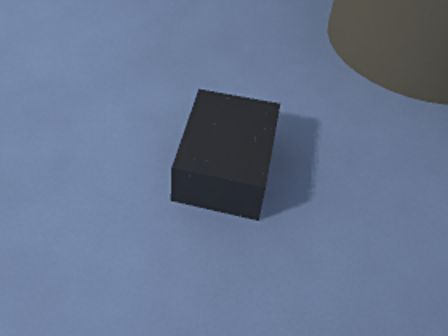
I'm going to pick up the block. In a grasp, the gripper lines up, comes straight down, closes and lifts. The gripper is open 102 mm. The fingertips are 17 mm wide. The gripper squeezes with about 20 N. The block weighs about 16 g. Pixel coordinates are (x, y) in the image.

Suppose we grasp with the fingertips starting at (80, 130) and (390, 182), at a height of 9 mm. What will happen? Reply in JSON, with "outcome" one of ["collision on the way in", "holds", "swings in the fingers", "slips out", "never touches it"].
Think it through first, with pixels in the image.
Way in: clear.
The fingers overlap it by 8 mm from their tips.
Width at the pads: 28 mm
Once gripped, the pads press on it head-on.
Weight: about 16 g
Center of mass: (227, 151), 2 mm horizontally from the middle of where it's gripped
The pads can hold that.
Answer: {"outcome": "holds"}
